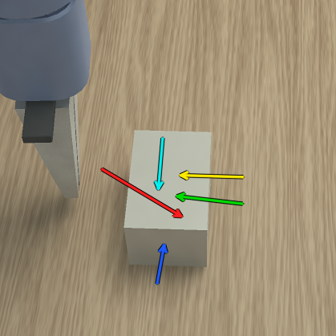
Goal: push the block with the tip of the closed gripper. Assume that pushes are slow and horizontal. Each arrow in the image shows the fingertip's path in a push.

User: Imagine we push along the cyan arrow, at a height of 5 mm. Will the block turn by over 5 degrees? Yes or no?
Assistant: Yes
